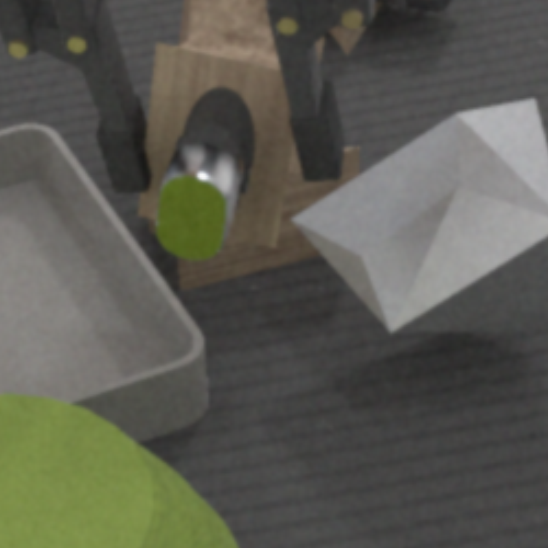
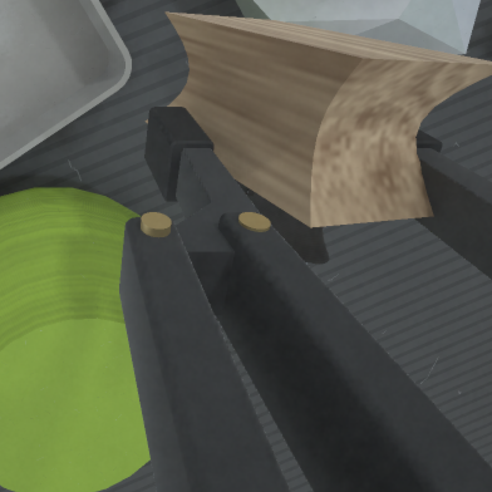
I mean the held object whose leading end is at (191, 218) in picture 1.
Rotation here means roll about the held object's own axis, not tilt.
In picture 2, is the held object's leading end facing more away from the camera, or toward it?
away

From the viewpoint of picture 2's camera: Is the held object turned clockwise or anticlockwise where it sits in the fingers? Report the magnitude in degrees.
anticlockwise, 17°
